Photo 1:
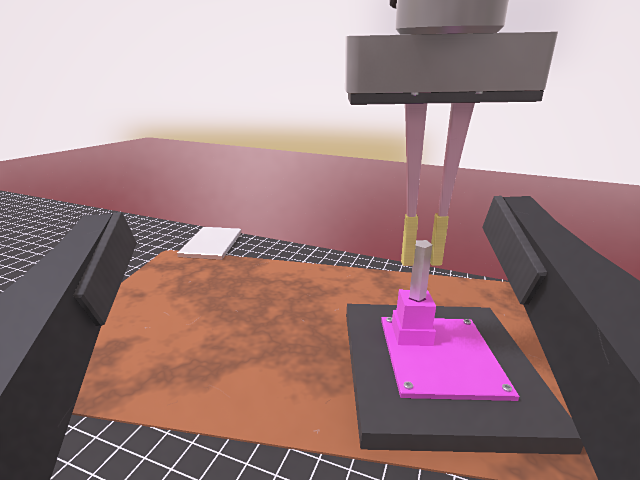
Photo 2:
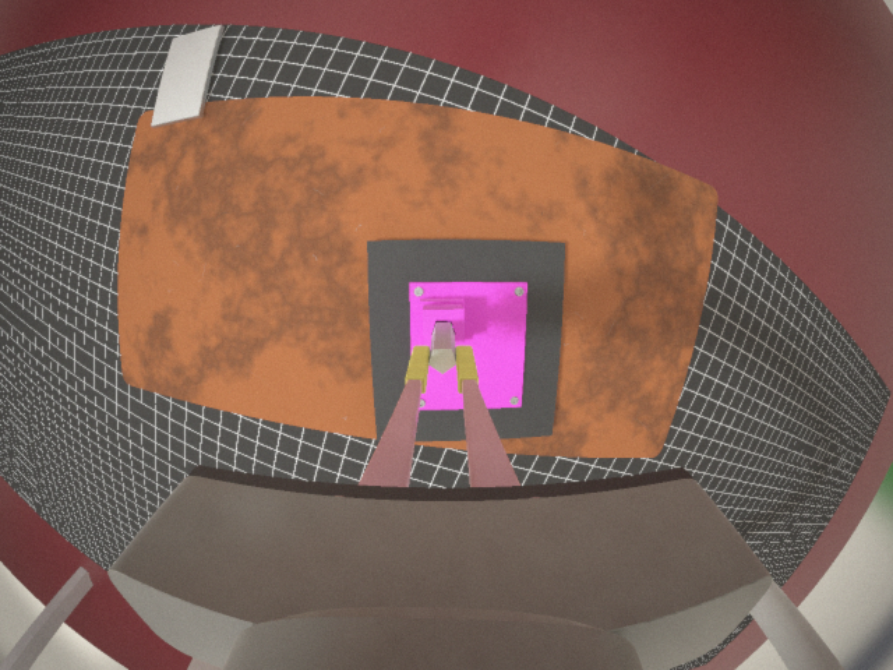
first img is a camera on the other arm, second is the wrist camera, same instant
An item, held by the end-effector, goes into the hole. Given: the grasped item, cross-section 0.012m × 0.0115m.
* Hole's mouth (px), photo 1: (416, 297)
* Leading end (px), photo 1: (417, 295)
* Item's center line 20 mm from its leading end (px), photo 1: (419, 271)
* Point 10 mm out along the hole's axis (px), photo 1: (418, 285)
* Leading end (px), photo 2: (443, 331)
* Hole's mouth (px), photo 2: (443, 330)
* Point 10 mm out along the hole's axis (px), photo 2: (444, 334)
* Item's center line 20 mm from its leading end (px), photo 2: (442, 343)
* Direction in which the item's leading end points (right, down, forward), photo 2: [0.00, -0.29, 0.96]
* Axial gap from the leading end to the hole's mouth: 2 mm
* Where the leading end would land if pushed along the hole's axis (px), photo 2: (443, 331)
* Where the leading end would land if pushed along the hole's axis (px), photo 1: (416, 297)

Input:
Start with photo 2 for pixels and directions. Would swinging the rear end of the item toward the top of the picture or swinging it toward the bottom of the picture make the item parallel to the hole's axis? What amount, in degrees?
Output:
4° up

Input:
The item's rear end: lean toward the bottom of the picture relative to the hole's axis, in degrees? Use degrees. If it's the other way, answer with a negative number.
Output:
4

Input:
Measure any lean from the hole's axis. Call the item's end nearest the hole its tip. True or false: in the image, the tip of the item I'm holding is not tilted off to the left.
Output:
True

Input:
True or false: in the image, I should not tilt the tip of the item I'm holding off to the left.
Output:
False

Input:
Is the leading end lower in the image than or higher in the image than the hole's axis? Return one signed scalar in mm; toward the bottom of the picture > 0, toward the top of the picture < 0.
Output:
0
